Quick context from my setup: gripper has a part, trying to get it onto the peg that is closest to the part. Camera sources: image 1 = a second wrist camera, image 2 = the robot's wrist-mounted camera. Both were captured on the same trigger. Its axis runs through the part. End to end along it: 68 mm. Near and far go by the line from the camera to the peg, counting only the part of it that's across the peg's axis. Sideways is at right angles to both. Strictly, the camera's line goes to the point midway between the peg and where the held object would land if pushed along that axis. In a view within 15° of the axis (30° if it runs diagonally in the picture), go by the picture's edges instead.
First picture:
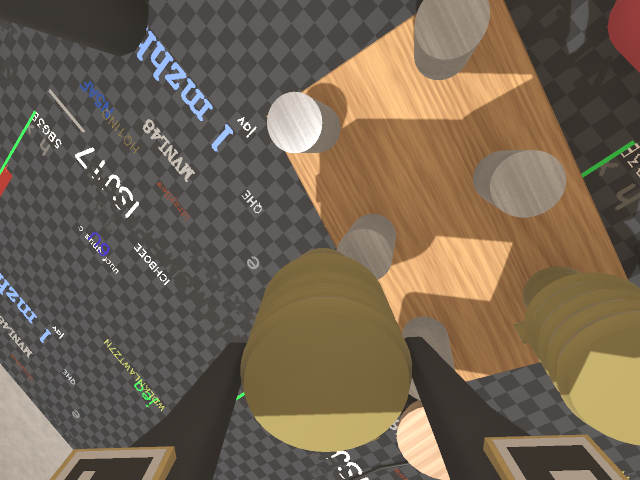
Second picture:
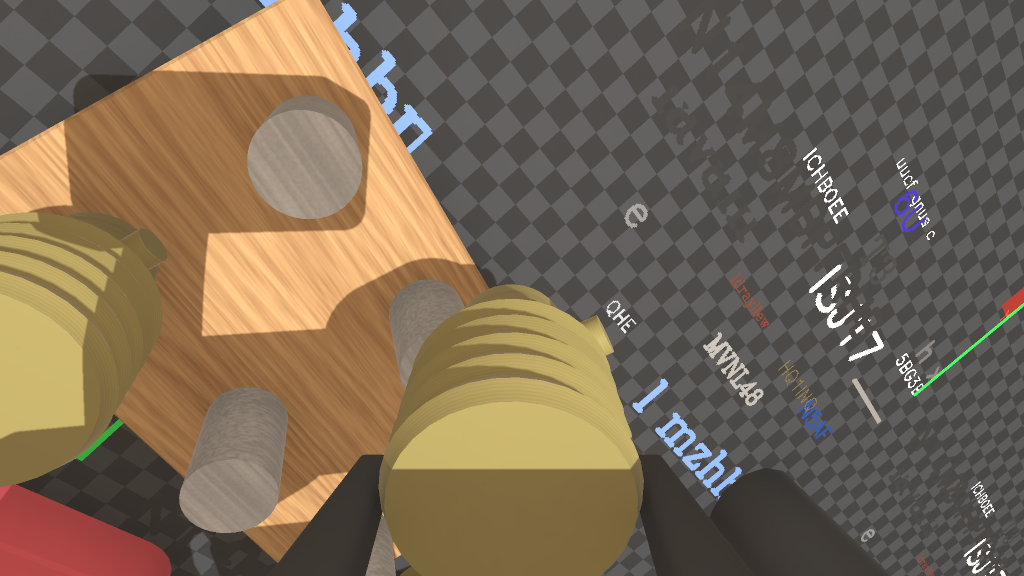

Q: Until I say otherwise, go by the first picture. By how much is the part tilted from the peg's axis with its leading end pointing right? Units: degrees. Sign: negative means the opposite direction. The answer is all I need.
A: -14
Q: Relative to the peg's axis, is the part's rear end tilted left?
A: no
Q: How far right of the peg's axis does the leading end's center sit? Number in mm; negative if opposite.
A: -11
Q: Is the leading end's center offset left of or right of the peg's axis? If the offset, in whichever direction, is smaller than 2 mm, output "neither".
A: left
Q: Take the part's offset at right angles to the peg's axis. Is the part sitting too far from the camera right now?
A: Yes
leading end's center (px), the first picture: (322, 278)
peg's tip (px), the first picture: (363, 256)
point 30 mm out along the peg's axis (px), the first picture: (352, 281)
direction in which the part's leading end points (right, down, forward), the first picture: [0.00, -0.27, 0.96]
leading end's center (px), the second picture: (511, 334)
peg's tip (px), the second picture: (445, 369)
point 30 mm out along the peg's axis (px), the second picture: (466, 433)
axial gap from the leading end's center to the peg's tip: 4 mm
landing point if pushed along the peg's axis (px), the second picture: (507, 328)
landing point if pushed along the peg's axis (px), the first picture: (325, 275)
